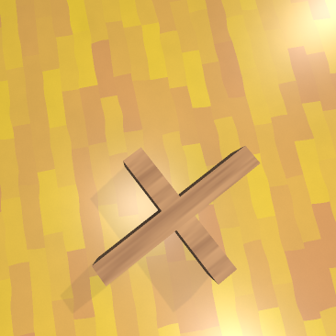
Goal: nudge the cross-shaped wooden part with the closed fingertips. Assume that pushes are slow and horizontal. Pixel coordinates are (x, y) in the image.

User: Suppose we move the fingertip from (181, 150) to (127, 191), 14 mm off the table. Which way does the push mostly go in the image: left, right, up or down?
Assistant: left

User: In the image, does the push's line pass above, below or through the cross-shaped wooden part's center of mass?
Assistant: Above it

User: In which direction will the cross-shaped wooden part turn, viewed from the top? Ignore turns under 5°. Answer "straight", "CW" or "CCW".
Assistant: CCW
